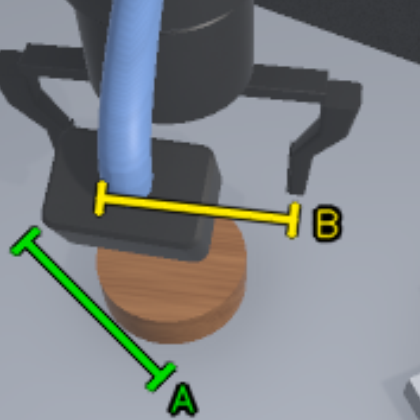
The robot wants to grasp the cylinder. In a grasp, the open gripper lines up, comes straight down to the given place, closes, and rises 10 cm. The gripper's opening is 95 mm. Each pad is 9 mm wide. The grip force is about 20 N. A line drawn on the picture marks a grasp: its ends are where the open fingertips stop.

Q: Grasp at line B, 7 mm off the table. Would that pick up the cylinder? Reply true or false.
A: false
